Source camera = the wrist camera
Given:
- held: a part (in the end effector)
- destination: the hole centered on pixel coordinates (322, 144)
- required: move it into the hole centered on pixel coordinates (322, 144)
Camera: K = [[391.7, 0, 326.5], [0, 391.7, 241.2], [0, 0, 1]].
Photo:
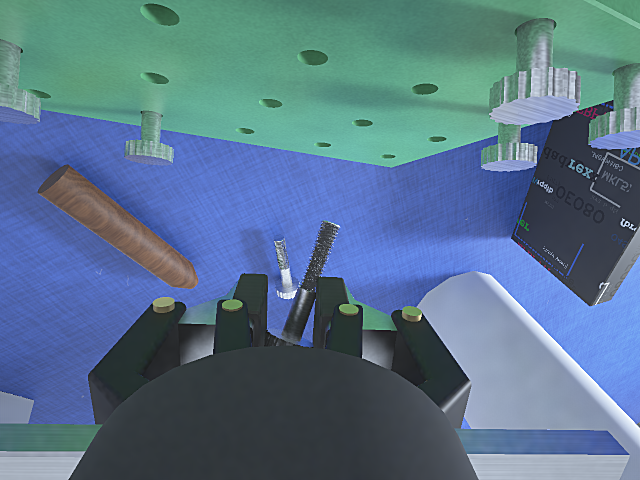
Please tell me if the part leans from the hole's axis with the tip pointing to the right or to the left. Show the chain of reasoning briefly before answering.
Tip at (331, 223)
30 mm back along its center line: (296, 322)
If it were straight, that would be at (326, 327)
The difference has a component of 30.2 px to the left
At about 3.51 px/mm, that's 30.2 / 3.51 = 8.6 mm
Its rear end leans asin(8.6 / 30) = 17° that way, so its tip points to the right
=> Right
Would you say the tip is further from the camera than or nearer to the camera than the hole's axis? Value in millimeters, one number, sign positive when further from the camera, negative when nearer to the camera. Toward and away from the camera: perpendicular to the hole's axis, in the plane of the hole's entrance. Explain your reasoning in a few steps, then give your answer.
Tip at (331, 223), hole at (322, 144)
Gap along the axis ≈ 33.4 mm
Pushed straight in, it lands at (336, 109)
Its miss has a component of 35.5 px nearer to the camera
Scale that way ≈ 0.92 px/mm
Offset = 35.5 / 0.92 = 38.6 mm
=> -38.6
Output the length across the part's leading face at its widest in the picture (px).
20 px
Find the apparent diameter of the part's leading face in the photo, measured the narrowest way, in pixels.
2 px
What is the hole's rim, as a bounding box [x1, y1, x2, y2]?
[313, 142, 331, 147]
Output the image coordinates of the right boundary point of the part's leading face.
(340, 226)
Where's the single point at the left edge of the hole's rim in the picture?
(313, 144)
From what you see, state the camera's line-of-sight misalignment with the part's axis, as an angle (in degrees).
83°
